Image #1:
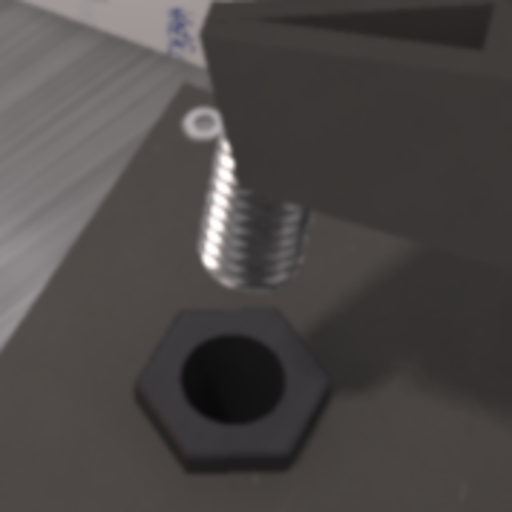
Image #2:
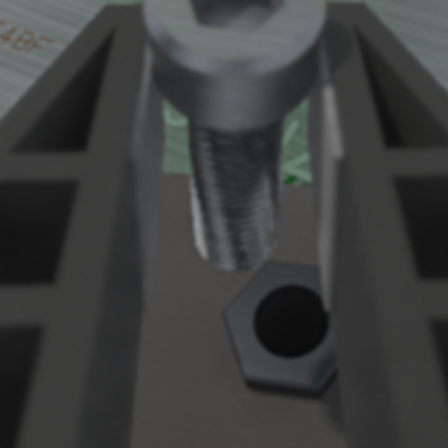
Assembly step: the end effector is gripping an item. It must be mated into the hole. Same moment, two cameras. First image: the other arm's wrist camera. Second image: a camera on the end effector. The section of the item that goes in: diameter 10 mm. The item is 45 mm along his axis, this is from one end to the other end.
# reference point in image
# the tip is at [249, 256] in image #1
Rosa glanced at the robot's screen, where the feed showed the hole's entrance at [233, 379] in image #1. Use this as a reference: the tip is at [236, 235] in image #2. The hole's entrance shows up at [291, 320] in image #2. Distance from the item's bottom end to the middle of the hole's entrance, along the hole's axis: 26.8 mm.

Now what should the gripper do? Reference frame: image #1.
Tilt the item's top 6.5° left and 7.4° toward the camera, pivoting on its tip. Shift the item 1 mm left and 4 mm away from the camera. Then slide it straight in.
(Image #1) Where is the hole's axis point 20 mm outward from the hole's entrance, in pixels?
[237, 264]
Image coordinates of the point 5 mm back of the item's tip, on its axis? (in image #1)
[257, 219]
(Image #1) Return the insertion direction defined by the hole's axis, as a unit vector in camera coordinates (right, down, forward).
[0.01, 0.71, 0.70]
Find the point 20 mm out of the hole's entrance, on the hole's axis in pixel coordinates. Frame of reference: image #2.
[273, 247]
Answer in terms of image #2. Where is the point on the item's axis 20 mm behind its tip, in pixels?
[236, 150]
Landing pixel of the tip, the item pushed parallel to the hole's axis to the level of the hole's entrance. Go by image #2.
[266, 335]
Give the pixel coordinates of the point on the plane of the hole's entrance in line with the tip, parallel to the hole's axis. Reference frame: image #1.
[242, 413]
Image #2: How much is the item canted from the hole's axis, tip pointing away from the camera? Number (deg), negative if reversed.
6.6
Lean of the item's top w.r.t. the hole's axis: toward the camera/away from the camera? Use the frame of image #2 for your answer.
Toward
